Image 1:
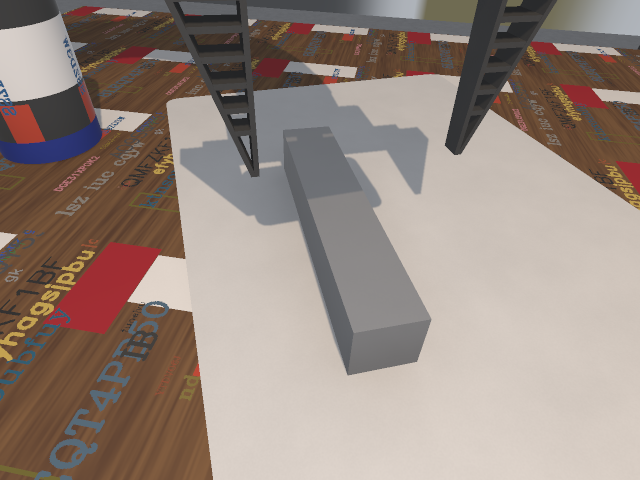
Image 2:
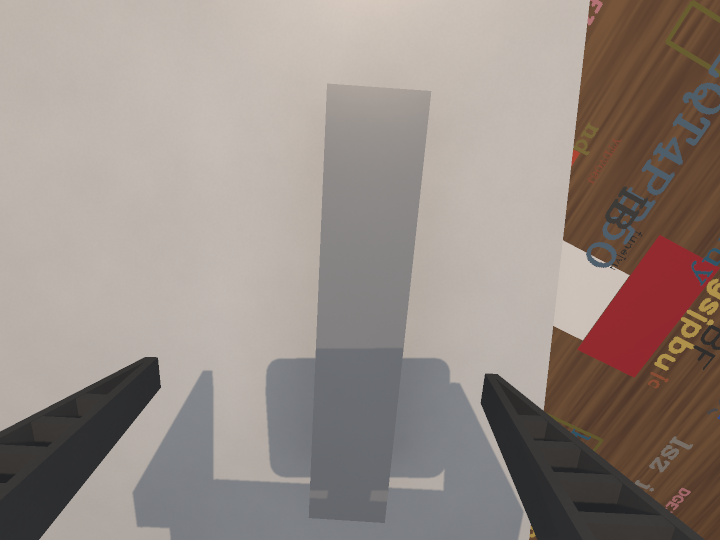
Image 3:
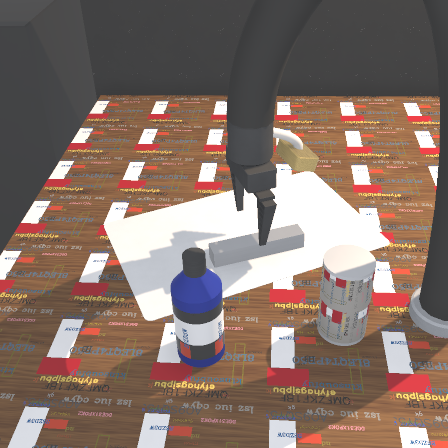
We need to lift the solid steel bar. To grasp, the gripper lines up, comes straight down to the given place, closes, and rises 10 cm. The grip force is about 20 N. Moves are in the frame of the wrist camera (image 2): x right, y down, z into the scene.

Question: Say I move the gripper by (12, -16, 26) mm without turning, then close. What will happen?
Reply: It's held firmly, and lifts cleanly.
